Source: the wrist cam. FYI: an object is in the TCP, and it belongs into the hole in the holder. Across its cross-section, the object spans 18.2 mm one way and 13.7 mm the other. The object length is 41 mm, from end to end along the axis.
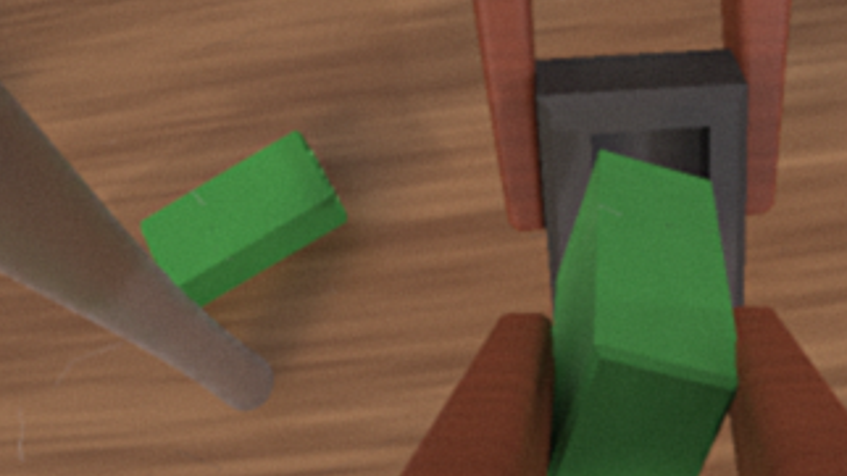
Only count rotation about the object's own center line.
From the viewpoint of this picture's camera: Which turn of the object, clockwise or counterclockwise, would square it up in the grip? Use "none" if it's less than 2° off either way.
Counterclockwise
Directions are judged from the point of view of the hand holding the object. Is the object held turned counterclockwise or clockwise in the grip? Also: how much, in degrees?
19° clockwise
